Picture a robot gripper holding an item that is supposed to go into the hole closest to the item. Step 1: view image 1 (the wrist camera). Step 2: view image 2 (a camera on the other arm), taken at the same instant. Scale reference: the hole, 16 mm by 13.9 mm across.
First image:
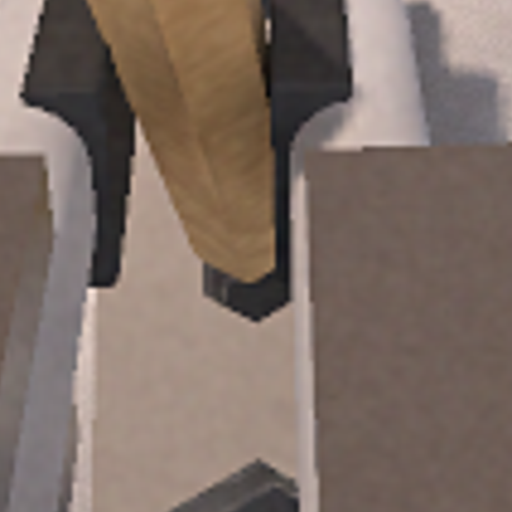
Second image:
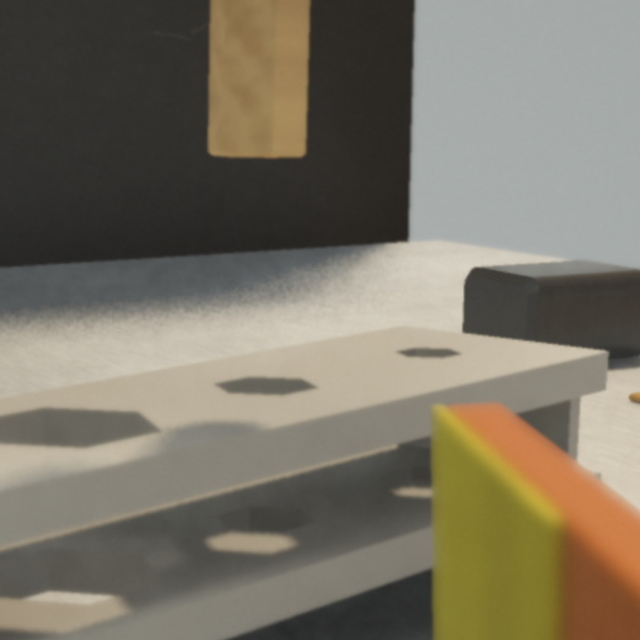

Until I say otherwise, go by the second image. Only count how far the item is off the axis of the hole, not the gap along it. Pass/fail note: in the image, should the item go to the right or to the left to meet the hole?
To the right
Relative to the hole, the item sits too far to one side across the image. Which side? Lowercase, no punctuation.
left
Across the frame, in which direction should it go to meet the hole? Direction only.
right
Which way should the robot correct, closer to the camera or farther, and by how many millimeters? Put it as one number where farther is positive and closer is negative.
+5.0 mm
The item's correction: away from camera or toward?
Away from the camera.
